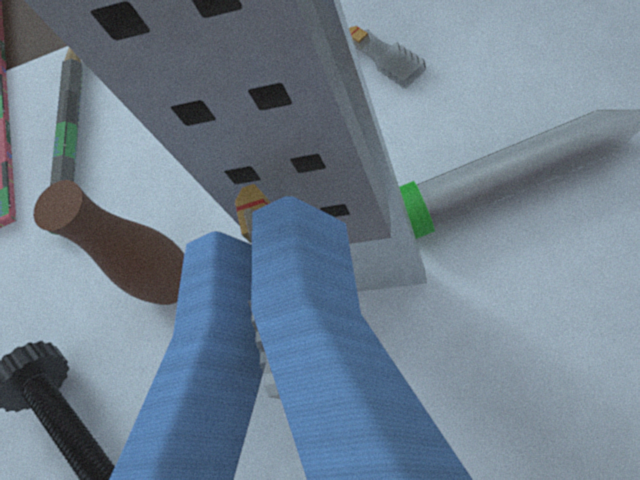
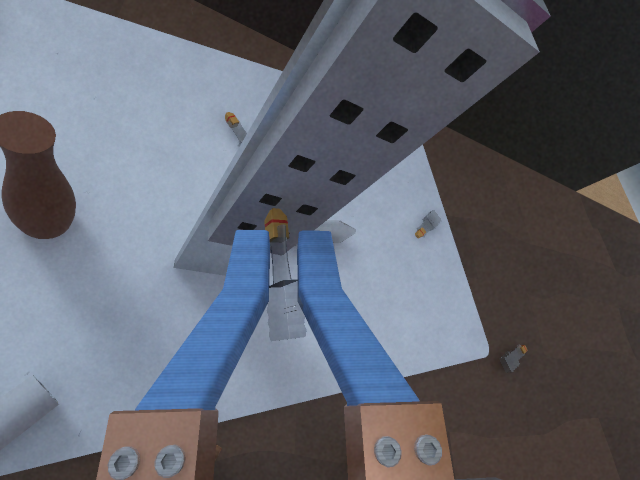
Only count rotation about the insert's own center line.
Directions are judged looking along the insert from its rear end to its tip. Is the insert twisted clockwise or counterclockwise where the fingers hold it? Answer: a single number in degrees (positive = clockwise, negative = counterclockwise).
27
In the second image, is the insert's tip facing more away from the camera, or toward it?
Away
